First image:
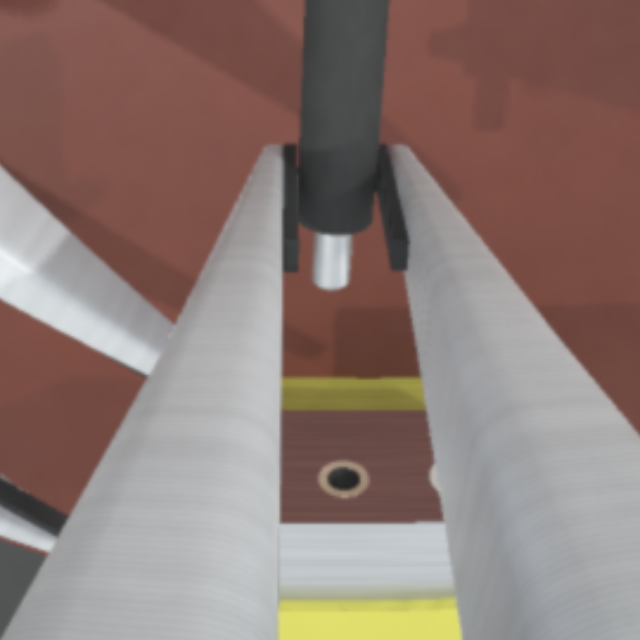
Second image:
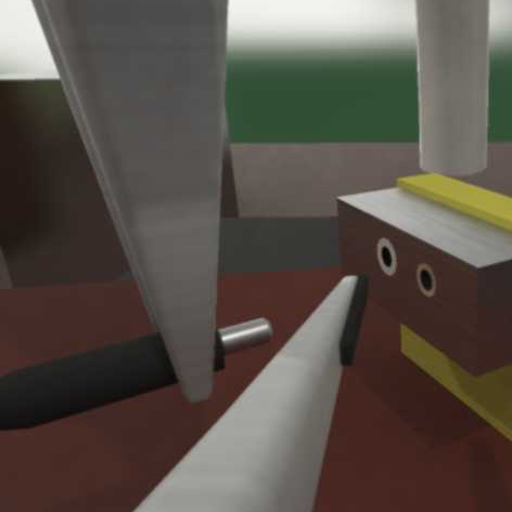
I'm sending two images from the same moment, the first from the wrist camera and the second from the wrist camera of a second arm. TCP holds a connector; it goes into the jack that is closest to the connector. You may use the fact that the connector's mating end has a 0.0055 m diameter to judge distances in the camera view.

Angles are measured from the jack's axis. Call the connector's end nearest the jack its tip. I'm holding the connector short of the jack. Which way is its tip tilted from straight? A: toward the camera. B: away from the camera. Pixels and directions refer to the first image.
A
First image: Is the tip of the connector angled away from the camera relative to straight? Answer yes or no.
no
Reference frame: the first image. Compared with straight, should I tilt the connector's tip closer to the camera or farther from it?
Farther from the camera.
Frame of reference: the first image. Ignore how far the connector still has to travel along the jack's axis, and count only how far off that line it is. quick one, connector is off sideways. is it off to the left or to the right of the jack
to the left
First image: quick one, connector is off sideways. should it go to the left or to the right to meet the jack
to the right
